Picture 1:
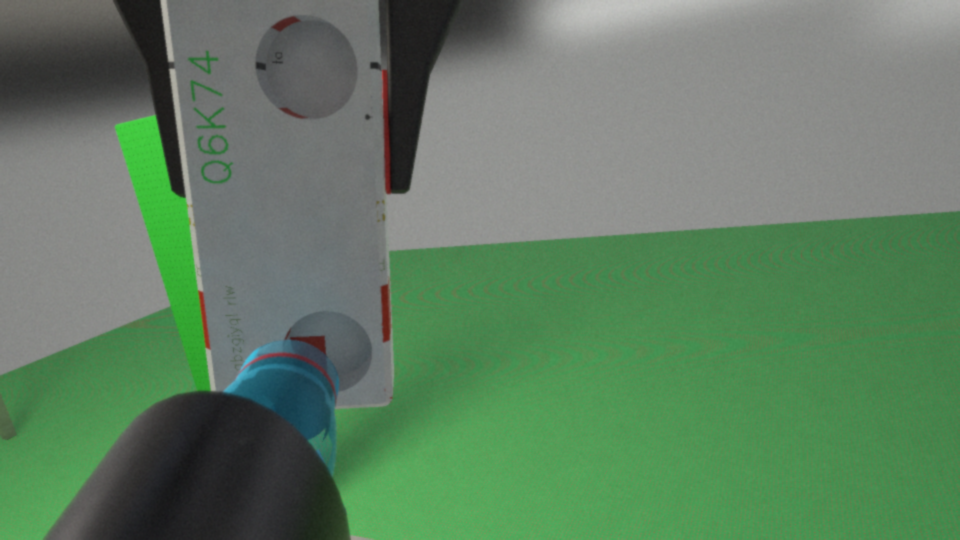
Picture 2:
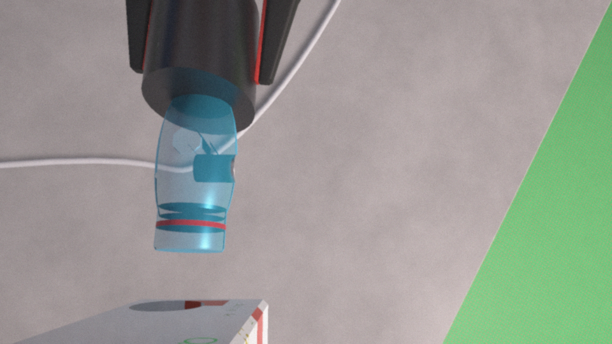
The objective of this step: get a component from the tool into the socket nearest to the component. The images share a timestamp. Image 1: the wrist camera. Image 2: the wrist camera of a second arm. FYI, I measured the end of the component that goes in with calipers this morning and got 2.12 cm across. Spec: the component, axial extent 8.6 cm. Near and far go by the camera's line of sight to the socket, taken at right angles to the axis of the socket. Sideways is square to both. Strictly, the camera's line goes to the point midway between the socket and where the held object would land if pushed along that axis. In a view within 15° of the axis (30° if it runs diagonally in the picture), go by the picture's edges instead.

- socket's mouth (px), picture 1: (327, 352)
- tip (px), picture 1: (290, 381)
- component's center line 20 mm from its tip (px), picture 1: (270, 435)
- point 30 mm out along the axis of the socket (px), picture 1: (308, 411)
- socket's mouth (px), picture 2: (167, 305)
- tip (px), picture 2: (189, 251)
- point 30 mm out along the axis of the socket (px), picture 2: (173, 207)
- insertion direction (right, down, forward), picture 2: [0.00, 0.98, -0.17]
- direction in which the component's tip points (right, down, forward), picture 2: [-0.01, 0.97, -0.26]
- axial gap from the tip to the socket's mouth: 0.016 m
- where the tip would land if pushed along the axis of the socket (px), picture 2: (186, 305)
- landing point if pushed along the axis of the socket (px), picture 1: (303, 352)
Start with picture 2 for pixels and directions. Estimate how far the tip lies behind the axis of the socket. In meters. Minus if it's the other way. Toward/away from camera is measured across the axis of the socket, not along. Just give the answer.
-0.002
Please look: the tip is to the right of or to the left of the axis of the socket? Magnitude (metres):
0.005 m right
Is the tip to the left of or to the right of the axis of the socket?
right
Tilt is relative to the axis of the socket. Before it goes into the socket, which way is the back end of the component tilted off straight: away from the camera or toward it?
The back end is tilted 5° away from the camera.
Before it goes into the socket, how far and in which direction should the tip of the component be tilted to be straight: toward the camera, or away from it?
5° away from the camera
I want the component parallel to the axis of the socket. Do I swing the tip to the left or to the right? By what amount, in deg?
2° right
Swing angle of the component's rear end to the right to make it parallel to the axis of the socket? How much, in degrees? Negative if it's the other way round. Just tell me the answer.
-2
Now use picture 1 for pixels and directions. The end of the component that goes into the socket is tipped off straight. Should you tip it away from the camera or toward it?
away
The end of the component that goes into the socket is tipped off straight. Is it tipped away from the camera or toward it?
toward
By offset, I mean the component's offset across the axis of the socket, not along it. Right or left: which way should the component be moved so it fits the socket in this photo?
right
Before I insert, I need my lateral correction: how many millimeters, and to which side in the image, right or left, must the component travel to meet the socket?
6 mm, right
